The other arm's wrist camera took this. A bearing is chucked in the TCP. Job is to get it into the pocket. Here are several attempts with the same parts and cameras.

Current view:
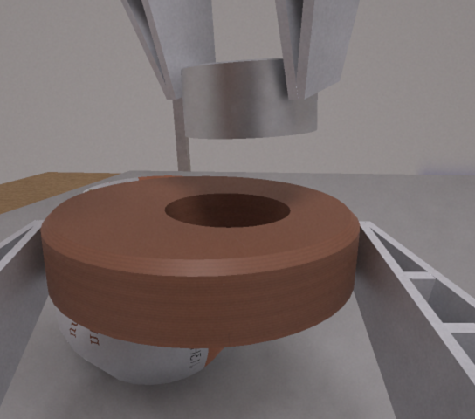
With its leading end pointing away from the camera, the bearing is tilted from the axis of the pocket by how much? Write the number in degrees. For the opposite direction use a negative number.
0
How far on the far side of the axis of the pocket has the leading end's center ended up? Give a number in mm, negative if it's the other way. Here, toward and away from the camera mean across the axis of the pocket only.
-1.2
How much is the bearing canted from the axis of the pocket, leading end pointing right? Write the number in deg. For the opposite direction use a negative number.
+3
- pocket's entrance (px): [227, 207]
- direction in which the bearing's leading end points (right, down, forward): [0.06, 0.96, 0.26]

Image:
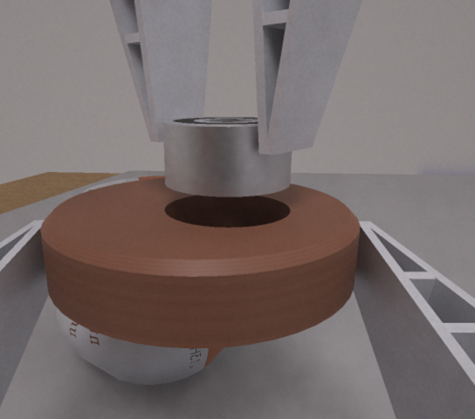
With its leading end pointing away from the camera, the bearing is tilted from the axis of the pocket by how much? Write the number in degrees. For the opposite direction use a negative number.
0
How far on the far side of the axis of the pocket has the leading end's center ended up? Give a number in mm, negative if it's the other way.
0.0
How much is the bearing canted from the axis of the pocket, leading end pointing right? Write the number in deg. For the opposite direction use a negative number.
0
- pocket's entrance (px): [227, 207]
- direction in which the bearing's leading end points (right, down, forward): [0.00, 0.96, 0.27]

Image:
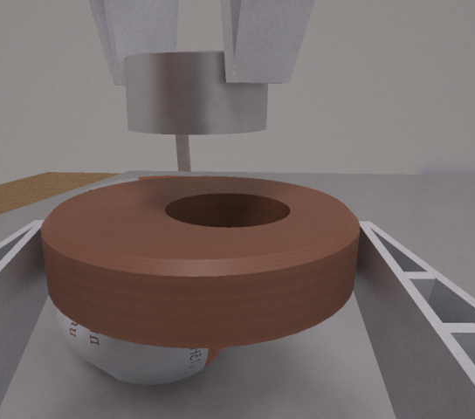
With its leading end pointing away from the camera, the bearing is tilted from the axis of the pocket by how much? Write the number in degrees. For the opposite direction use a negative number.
0
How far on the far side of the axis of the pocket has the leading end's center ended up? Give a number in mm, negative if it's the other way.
-6.3
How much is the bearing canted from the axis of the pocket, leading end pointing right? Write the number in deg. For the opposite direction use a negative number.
0
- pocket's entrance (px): [227, 207]
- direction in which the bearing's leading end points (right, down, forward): [0.00, 0.96, 0.27]

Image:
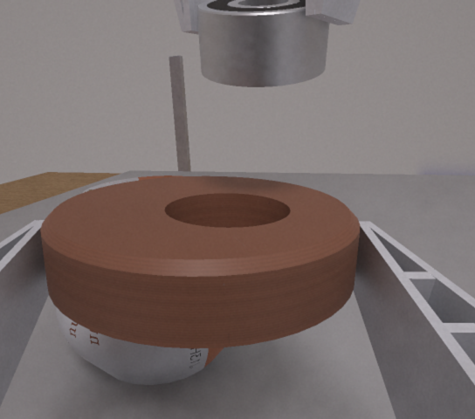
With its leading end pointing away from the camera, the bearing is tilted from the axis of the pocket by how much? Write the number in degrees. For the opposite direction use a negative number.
+18
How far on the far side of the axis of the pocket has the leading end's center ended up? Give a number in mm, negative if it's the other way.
+9.8
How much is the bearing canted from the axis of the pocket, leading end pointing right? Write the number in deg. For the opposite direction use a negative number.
+2
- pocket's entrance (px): [227, 207]
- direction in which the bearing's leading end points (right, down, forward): [0.06, 0.83, 0.56]
